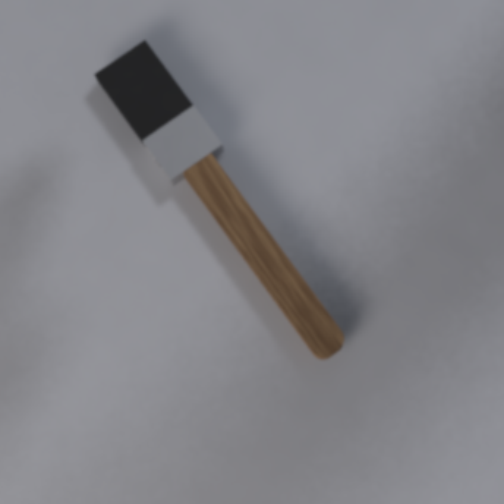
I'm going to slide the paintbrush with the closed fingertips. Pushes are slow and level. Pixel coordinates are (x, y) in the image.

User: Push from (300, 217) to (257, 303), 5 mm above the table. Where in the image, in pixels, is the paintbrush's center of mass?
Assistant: (210, 183)

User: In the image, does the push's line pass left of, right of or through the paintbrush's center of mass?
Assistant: Right of it

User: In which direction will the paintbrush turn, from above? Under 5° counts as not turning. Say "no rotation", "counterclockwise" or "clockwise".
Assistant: clockwise
